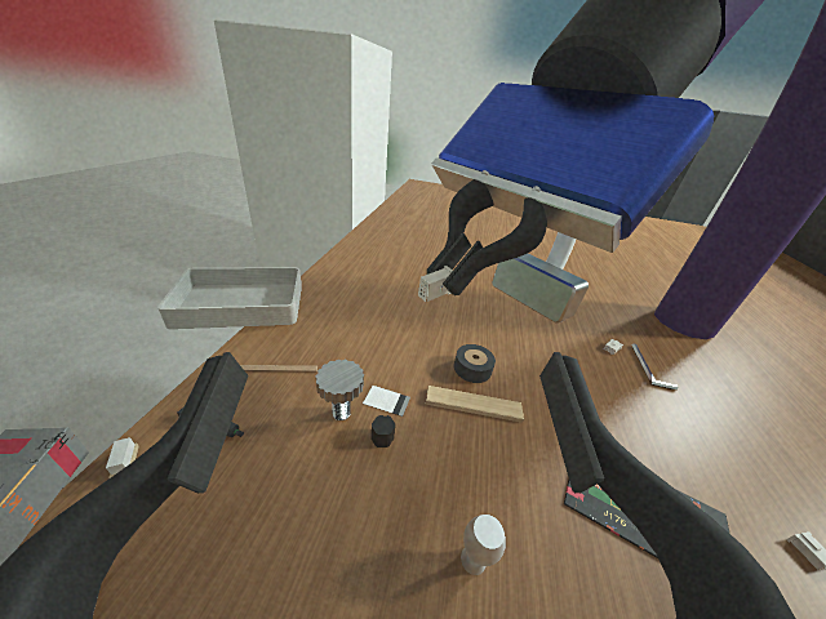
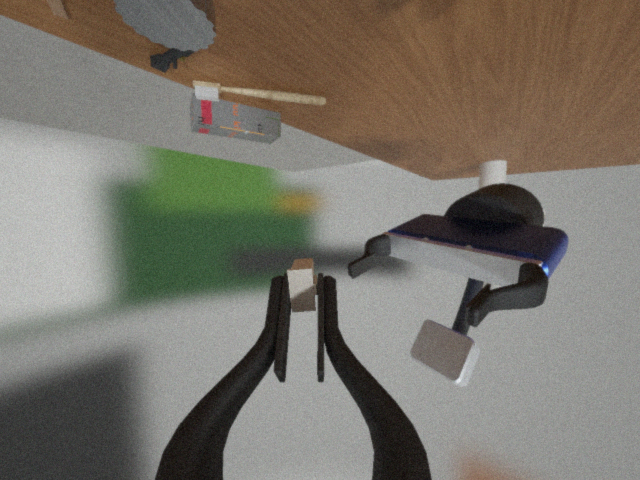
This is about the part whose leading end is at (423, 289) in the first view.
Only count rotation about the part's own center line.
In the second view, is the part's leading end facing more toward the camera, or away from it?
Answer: Away
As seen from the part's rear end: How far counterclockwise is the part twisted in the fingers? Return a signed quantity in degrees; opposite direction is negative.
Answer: 5
